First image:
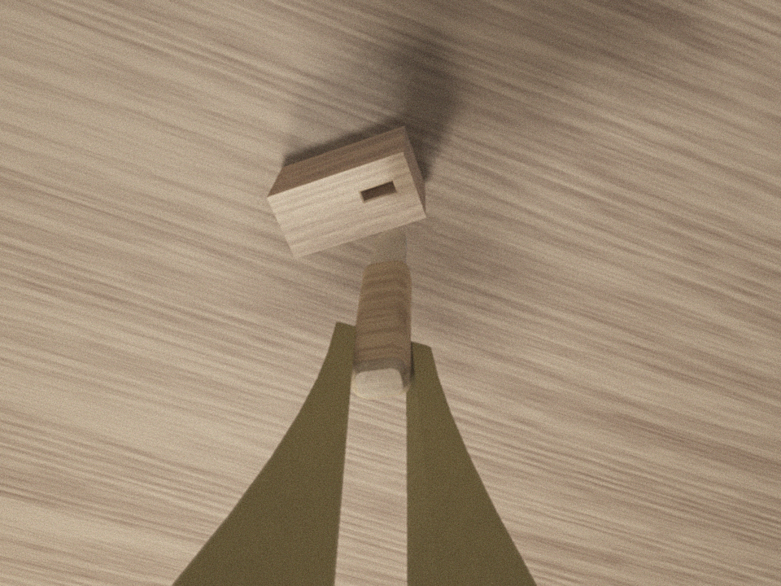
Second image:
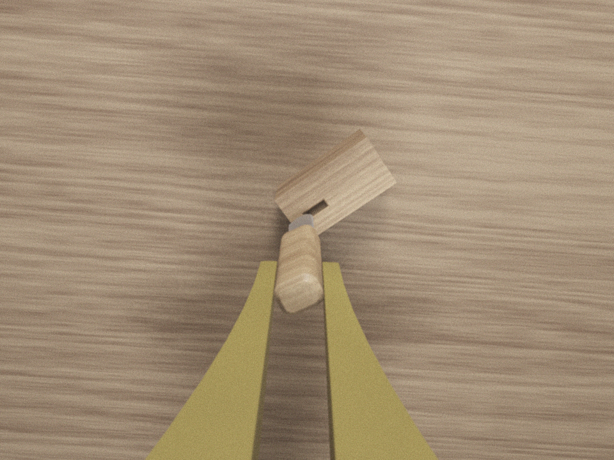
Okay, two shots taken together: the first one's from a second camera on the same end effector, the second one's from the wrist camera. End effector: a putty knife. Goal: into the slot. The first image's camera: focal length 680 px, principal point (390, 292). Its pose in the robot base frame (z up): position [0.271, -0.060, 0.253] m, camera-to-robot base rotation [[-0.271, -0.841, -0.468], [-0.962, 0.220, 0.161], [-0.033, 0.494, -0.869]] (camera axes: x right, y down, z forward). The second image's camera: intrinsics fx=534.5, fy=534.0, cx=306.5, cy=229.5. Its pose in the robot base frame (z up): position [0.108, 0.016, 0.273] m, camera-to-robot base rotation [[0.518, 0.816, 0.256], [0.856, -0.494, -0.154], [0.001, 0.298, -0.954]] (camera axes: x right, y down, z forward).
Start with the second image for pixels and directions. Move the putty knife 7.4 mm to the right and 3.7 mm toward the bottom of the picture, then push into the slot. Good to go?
No. Turn the putty knife 9 degrees anticlockwise, as seen from its rear end. Then make that move, and guide it straight in.

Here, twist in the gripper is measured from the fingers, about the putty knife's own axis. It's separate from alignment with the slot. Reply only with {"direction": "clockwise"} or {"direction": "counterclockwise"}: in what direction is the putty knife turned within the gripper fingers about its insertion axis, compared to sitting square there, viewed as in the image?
{"direction": "counterclockwise"}

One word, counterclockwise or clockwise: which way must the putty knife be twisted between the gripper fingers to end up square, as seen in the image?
clockwise
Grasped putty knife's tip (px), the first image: (390, 230)
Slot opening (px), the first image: (378, 191)
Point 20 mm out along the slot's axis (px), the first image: (375, 210)
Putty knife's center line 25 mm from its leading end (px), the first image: (388, 260)
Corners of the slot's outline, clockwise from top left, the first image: (359, 191), (392, 181), (396, 191), (363, 201)
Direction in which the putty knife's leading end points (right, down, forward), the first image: [0.03, -0.49, 0.87]
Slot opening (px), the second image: (315, 210)
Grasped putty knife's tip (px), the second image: (301, 217)
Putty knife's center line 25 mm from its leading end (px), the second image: (300, 232)
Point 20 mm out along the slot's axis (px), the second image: (315, 220)
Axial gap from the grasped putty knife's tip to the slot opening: 26.5 mm
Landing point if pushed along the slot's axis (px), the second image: (301, 203)
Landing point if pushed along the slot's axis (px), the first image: (393, 204)
